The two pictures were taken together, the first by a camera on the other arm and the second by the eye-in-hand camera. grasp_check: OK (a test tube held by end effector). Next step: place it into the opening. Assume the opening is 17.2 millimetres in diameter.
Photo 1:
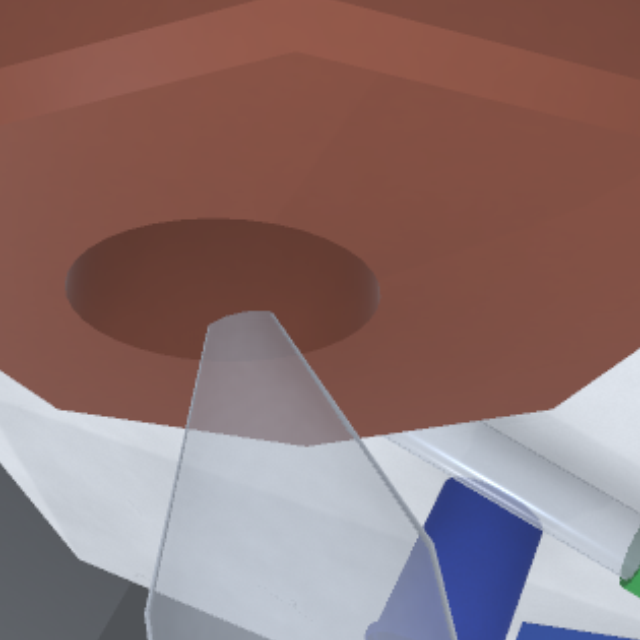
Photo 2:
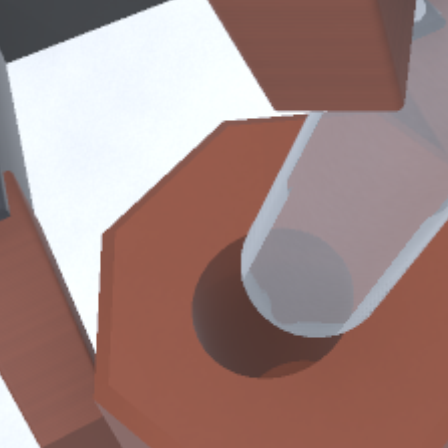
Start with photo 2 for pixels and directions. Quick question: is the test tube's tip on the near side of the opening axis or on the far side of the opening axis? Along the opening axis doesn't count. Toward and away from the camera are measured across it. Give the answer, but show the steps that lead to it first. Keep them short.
Photo 2: tip at (288, 307), opening at (273, 300)
Photo 1: tip at (240, 322), opening at (223, 296)
Let g be the gap along the axis, d the offset away from photo 2's camera, and s the offset to the right in photo 2
s ≈ 1.3 mm
In photo 2 it looks -1.1 mm out along the axis: 0.38 g + 0.92 d - 0.01 s = -1.1
In photo 1 it looks 1.3 mm out along the axis: 0.9 g - 0.43 d + 0.07 s = 1.3
Solving: g = 0.7 mm, d = -1.5 mm
So: Near side

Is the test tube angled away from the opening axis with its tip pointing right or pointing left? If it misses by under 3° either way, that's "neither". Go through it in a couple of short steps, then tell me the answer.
Tip at (288, 307)
50 mm back along its center line: (422, 100)
If it were straight, that would be at (243, 62)
The difference has a component of 167.6 px right
At about 13.14 px/mm, that's 167.6 / 13.14 = 12.8 mm
Its rear end leans asin(12.8 / 50) = 15° that way, so its tip points left
So: Left

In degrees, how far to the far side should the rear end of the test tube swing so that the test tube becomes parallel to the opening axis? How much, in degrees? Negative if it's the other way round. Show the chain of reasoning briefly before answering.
Tip at (288, 307)
50 mm back along its center line: (422, 100)
If it were straight, that would be at (243, 62)
The difference has a component of 60.0 px to the near side
At about 10.99 px/mm, that's 60.0 / 10.99 = 5.5 mm
Its rear end leans asin(5.5 / 50) = 6° that way, so its tip points to the far side
So: 6
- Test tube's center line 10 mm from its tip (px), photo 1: (277, 510)
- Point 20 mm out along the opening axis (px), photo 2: (257, 221)
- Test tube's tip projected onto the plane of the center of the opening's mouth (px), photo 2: (288, 310)
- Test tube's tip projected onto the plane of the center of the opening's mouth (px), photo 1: (241, 311)

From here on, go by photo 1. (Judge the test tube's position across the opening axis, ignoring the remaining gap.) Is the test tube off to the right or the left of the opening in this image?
The right
